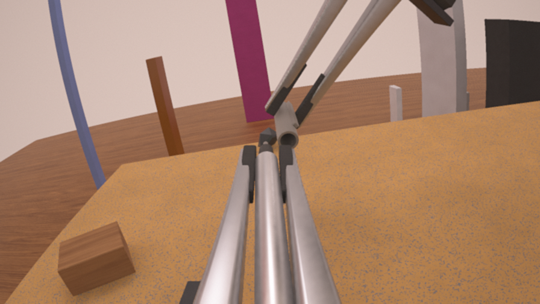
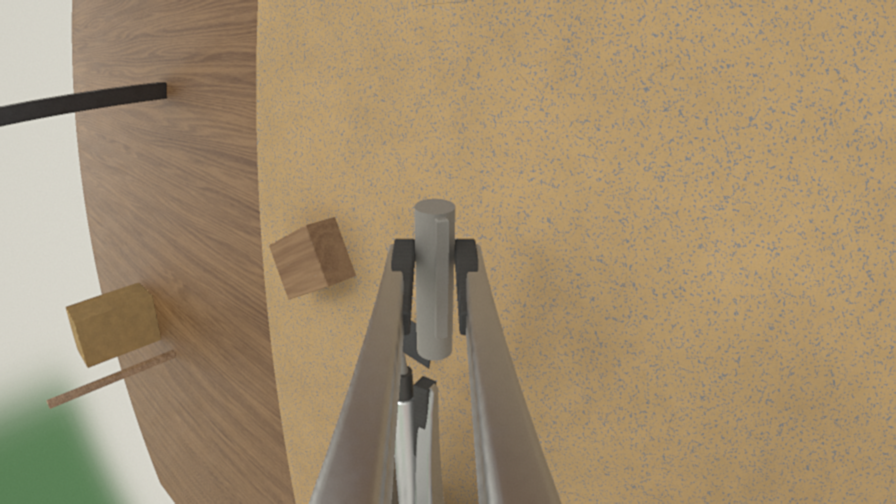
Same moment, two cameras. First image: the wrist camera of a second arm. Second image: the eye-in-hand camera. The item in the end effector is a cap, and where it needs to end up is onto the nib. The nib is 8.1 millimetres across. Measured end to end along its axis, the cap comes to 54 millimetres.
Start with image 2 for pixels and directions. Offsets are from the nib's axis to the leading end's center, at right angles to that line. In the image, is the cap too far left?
No
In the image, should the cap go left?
Yes
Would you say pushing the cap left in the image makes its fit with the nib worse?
No
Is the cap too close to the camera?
Yes.
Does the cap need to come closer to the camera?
No.
